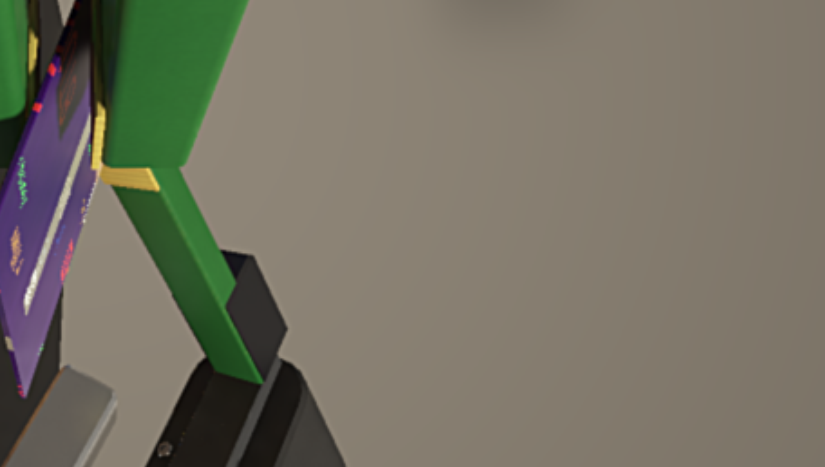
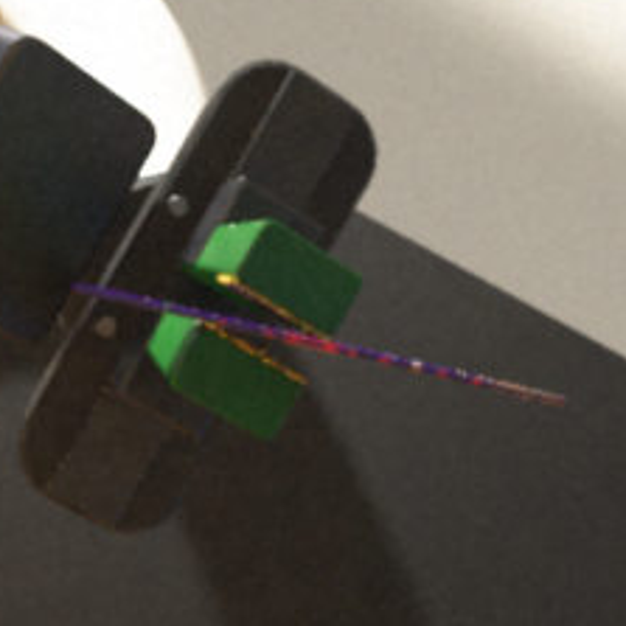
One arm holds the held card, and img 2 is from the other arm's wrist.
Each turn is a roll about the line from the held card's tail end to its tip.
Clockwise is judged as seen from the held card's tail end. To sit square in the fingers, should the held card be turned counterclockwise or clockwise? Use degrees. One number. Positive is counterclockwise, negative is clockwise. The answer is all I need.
18.1

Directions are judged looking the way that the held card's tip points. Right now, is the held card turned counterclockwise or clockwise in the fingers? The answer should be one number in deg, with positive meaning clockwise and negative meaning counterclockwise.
18.1

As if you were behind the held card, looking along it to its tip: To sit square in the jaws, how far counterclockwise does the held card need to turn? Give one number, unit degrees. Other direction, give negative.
18.1

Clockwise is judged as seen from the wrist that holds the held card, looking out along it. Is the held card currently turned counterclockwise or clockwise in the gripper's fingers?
clockwise
